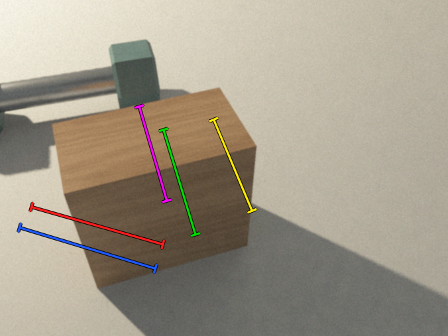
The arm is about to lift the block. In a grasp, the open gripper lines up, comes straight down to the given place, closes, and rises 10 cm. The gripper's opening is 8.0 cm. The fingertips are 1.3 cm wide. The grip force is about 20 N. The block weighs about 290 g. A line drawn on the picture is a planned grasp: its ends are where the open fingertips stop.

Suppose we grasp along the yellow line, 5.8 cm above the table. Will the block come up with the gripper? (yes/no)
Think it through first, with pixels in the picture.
Open fingertips: (213, 119) and (252, 210)
Way in: clear.
The fingers overlap it by 3.0 cm from their tips.
Width at the pads: 5.5 cm
Once gripped, the pads press on it head-on.
Weight: about 290 g
Center of mass: (157, 189), 4.8 cm horizontally from the middle of where it's gripped
The pads can hold that.
Answer: yes
